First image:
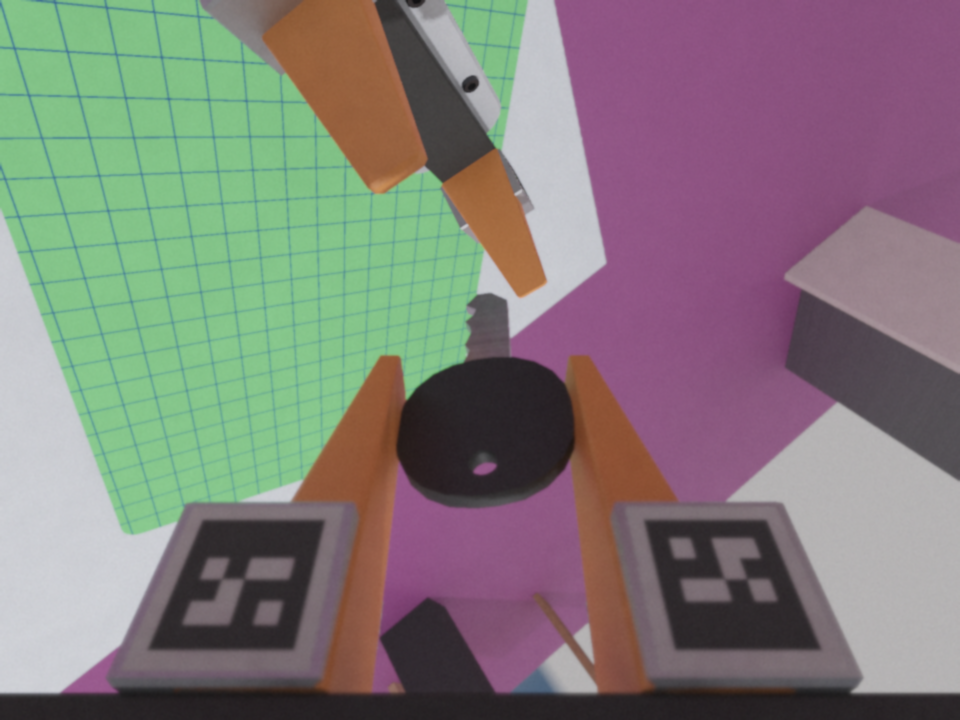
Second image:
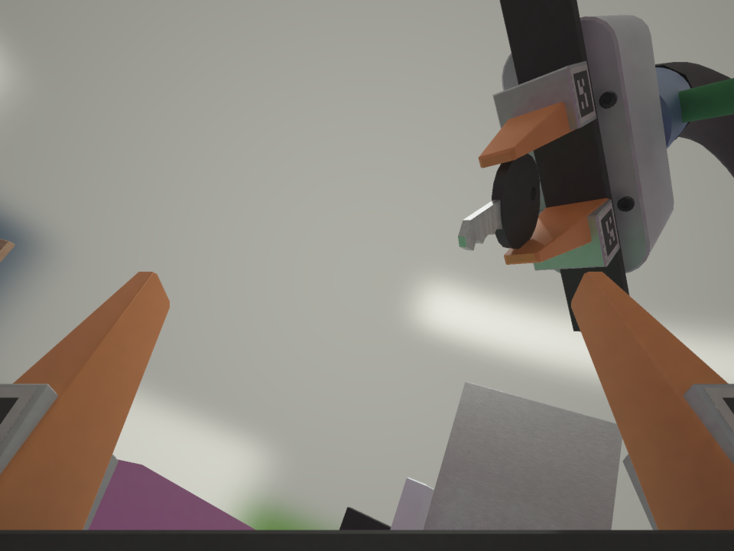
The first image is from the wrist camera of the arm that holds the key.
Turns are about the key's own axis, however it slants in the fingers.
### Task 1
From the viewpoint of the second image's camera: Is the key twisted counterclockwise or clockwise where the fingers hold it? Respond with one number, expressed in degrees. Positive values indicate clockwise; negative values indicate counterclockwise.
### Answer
10
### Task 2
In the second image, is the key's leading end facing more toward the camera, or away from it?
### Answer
Toward
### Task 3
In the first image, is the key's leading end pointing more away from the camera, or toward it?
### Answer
Away
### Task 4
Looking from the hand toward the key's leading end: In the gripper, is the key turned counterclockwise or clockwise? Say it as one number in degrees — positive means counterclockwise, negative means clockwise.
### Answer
10
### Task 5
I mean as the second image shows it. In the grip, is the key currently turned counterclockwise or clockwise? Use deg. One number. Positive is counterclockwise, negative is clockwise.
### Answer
-10
